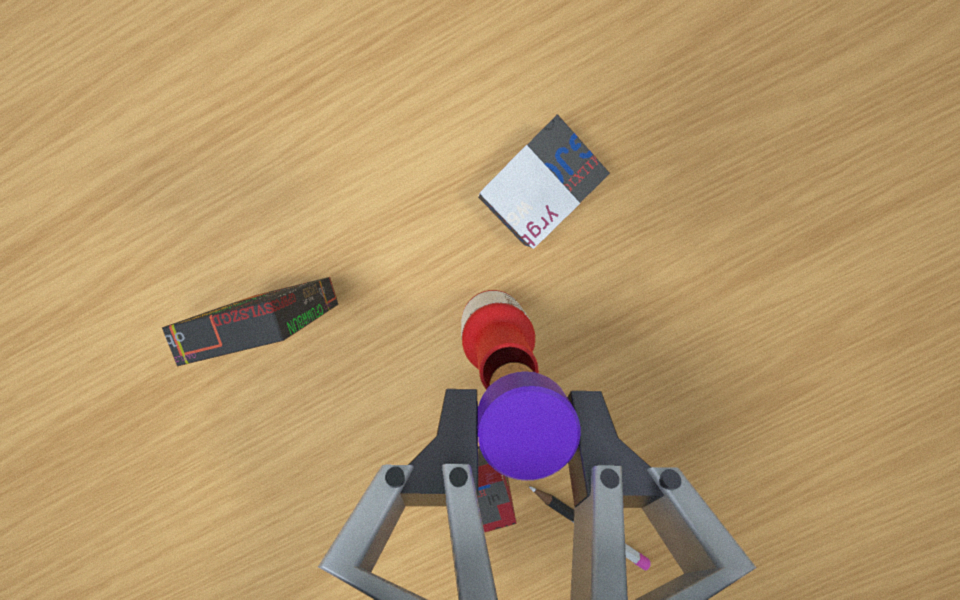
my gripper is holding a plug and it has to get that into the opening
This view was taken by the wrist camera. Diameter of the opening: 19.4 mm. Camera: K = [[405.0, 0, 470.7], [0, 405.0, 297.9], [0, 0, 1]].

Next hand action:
It's lined up and straight, so slide it straight in.
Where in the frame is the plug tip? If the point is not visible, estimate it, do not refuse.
(513, 385)
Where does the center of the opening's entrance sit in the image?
(509, 372)
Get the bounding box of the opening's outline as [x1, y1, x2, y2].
[483, 346, 535, 396]
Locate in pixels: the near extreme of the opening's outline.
(501, 347)
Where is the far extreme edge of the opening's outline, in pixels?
(516, 395)
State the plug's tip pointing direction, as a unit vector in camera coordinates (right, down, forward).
[-0.02, -0.18, 0.98]
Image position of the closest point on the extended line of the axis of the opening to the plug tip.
(513, 385)
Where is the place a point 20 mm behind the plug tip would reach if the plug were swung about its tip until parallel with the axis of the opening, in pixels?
(522, 413)
